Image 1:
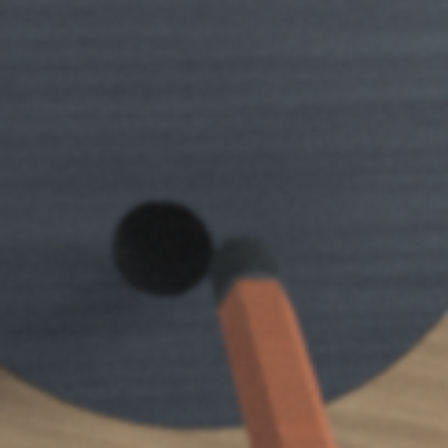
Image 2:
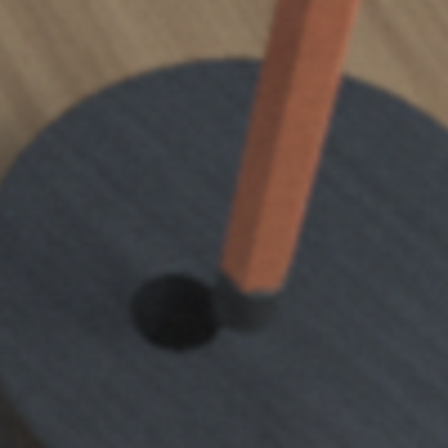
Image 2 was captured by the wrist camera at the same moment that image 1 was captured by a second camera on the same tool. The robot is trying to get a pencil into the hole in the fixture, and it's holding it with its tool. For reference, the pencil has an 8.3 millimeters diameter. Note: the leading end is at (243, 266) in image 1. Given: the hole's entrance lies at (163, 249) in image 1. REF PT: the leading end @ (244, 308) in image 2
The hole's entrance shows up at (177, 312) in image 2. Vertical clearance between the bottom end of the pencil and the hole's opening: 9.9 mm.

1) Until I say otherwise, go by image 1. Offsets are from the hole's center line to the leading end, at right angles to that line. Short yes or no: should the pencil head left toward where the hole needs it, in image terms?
Yes

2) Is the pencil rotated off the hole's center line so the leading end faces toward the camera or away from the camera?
Toward

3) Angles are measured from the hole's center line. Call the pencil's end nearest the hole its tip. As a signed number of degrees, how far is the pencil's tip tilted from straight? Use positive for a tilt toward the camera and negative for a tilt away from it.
+2°

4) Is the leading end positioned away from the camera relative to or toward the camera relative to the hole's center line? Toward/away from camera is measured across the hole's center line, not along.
Toward

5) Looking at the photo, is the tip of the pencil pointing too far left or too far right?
It's pointing too far left.
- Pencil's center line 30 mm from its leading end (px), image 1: (279, 395)
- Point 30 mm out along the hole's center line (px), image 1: (166, 363)
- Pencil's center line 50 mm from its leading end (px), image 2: (301, 69)
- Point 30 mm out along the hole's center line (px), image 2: (191, 173)
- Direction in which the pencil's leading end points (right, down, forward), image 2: [-0.24, 0.39, 0.89]
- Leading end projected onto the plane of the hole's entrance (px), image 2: (238, 350)
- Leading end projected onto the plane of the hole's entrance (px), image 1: (239, 233)

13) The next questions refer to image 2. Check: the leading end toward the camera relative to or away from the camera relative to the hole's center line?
Toward

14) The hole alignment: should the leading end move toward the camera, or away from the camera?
Away

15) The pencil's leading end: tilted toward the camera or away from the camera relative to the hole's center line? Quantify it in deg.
Away, 4 deg

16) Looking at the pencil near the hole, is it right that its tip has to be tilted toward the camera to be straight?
Yes
